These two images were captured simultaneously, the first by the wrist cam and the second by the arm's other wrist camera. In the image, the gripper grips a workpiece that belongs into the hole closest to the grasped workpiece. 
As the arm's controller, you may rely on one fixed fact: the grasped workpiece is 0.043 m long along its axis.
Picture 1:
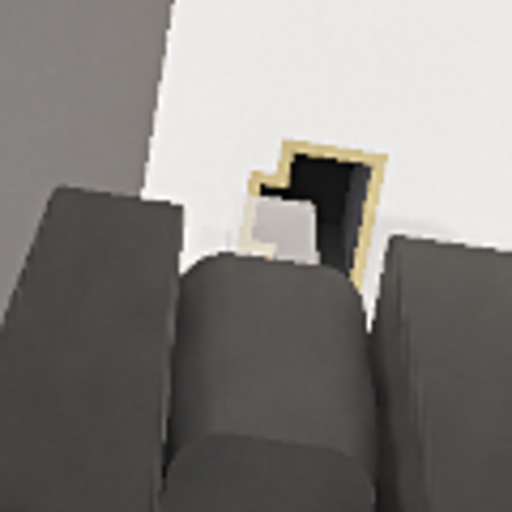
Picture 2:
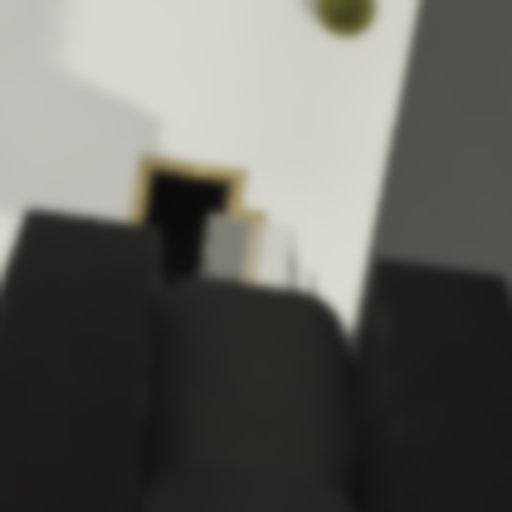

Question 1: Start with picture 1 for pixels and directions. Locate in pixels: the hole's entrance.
(321, 222)
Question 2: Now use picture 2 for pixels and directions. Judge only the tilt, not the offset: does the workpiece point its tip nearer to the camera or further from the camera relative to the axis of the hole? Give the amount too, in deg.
0.0°
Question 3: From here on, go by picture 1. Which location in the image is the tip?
(262, 262)
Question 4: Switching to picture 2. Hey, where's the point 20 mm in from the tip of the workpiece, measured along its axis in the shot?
(241, 397)
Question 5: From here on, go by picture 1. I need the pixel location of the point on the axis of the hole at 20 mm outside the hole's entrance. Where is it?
(327, 320)
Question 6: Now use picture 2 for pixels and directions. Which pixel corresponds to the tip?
(241, 285)
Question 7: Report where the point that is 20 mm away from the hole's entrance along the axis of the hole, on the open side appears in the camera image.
(173, 341)
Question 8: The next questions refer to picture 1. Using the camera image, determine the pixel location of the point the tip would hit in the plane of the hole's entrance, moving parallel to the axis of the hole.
(262, 220)
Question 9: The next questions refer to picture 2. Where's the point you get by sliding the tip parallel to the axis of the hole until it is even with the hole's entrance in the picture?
(241, 242)
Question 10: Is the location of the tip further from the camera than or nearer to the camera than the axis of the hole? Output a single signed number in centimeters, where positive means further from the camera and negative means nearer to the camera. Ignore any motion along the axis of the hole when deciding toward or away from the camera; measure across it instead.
0.0
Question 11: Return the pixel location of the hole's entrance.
(180, 240)
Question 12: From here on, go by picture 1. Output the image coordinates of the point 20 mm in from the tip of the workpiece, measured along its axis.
(262, 370)
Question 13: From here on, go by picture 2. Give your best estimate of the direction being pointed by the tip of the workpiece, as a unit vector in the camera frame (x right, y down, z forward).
[0.02, -0.32, 0.95]
